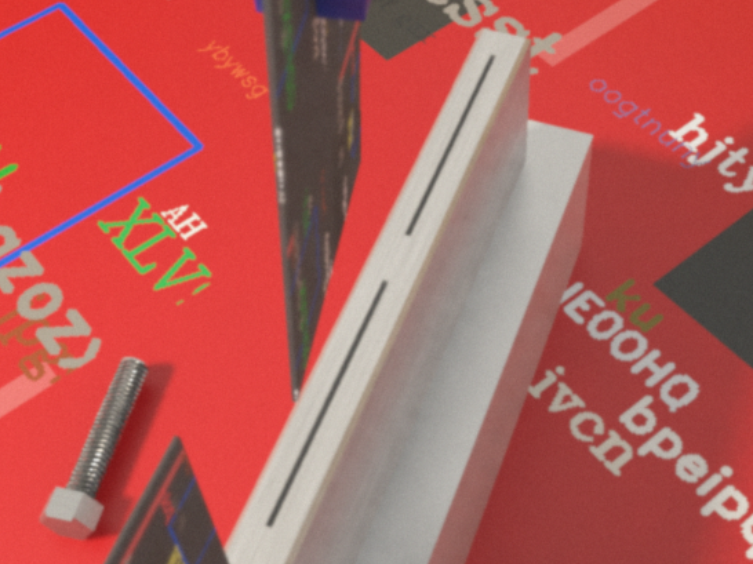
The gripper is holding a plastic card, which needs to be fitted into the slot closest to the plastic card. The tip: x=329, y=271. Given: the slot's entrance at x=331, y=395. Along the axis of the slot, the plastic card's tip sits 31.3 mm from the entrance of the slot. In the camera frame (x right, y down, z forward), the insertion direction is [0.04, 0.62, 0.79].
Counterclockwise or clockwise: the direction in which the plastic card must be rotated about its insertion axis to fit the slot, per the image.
clockwise

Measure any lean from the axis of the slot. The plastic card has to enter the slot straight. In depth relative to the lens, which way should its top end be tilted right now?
Toward the lens

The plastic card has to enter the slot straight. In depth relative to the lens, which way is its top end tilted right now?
Away from the lens

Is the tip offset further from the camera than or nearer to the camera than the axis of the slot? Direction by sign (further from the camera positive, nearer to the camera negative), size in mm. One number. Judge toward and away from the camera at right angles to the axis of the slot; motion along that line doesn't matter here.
4.2

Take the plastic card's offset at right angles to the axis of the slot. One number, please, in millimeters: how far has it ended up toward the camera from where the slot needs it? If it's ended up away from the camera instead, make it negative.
-4.2 mm

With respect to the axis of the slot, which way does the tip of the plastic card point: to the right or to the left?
left
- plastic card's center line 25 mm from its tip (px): x=325, y=157
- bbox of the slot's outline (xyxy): [267, 283, 387, 522]
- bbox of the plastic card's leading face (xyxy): [293, 166, 359, 396]
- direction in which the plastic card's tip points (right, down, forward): [-0.03, 0.70, 0.72]
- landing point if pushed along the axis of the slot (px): x=345, y=372
